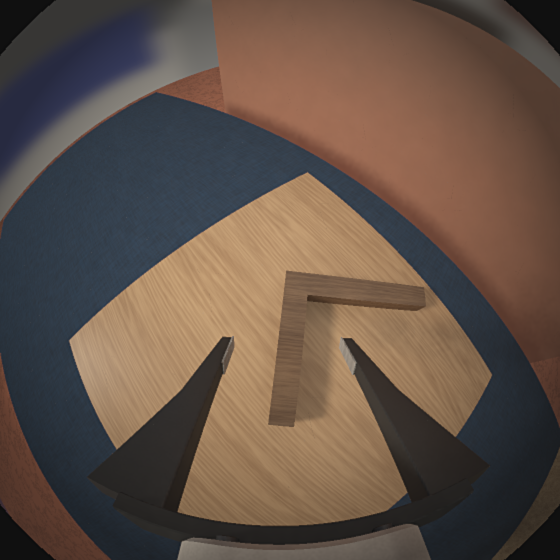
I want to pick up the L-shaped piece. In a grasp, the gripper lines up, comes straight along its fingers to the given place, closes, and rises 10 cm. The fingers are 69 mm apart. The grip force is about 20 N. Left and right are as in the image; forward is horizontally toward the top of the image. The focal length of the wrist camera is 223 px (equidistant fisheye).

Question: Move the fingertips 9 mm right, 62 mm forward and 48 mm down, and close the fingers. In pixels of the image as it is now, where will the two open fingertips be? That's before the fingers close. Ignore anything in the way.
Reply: (257, 281) and (330, 282)

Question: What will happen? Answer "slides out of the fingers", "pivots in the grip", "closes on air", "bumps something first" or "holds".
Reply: closes on air

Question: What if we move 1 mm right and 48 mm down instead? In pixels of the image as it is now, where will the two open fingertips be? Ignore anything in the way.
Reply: (245, 348) and (325, 348)

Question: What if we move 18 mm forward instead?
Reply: (235, 314) and (338, 316)

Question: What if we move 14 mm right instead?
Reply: (256, 342) and (359, 341)

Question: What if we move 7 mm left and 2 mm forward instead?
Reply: (224, 338) and (329, 340)
